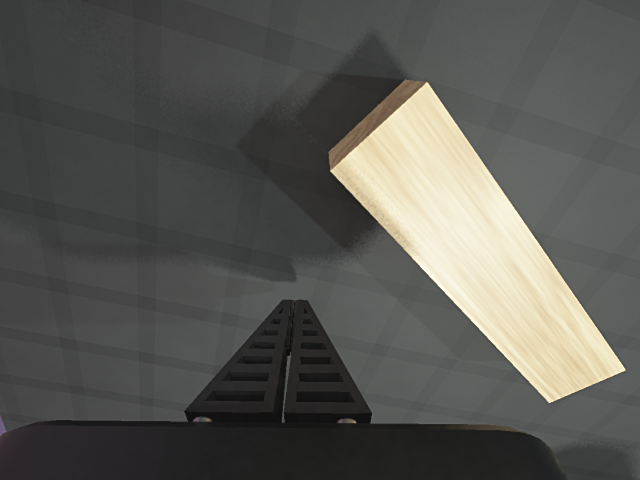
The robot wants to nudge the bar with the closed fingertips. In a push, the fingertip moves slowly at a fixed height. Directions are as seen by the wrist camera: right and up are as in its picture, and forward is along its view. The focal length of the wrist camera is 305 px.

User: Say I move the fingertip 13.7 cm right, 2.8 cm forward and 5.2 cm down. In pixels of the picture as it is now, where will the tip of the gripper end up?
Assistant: (561, 391)

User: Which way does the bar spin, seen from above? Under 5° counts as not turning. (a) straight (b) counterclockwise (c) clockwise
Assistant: a

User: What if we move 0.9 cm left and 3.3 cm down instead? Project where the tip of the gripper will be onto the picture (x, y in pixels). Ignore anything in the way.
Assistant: (274, 378)

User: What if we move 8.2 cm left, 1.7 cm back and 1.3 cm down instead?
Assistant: (72, 346)
